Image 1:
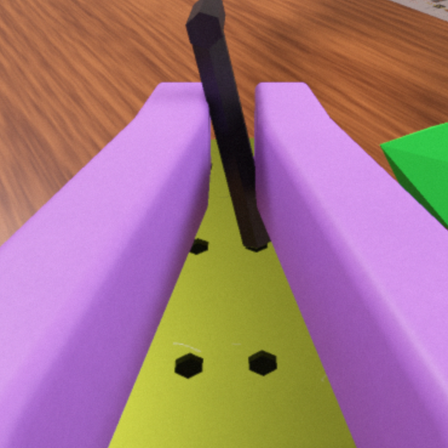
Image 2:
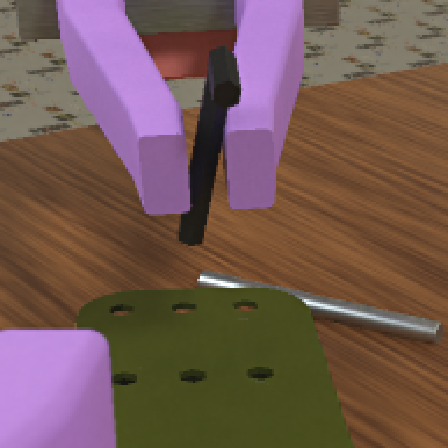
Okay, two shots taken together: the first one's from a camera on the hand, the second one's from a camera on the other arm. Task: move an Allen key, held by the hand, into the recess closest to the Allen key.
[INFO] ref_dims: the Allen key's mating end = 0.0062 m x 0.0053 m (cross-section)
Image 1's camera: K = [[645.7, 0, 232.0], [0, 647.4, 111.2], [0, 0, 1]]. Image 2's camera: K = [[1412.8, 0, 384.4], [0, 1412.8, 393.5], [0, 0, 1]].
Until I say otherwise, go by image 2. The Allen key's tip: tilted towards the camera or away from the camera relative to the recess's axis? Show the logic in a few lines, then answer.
If it were straight, the Allen key would be seen about 69° from end-on
It's seen about 61° from end-on
Its top leans 69 - 61 = 8° towards the camera, so its tip points away from the camera
Answer: away
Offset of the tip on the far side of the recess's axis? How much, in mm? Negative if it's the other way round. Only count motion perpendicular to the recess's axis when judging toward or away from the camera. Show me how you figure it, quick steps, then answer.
Image 2: tip at (189, 240), recess at (192, 375)
Image 1: tip at (257, 240), recess at (262, 362)
Let g be the gap along the axis, d the offset away from image 2's camera, and s the offset to the right in image 2
s ≈ 0.1 mm
In image 2 it looks 29.4 mm out along the axis: 0.89 g + 0.45 d = 29.4
In image 1 it looks 20.8 mm out along the axis: 0.65 g - 0.76 d + 0.02 s = 20.8
Solving: g = 32.7 mm, d = 0.6 mm
Answer: 0.6
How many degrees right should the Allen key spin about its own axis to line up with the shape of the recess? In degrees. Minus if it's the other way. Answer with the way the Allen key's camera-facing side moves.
0
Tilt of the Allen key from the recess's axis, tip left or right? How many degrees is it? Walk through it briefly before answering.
Tip at (189, 240)
30 mm back along its center line: (213, 113)
If it were straight, that would be at (186, 104)
The difference has a component of 26.7 px right
At about 4.89 px/mm, that's 26.7 / 4.89 = 5.5 mm
Its top leans asin(5.5 / 30) = 11° that way, so its tip points left
Answer: left, 11°
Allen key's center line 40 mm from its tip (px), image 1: (206, 29)
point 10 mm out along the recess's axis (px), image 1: (261, 327)
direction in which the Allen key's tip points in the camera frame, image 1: [0.22, 0.92, 0.33]
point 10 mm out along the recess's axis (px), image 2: (191, 336)
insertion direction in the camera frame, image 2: [-0.04, 0.89, 0.46]
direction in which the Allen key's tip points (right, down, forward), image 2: [-0.24, 0.81, 0.54]
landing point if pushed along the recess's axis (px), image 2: (192, 374)
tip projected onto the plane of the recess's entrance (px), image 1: (262, 365)
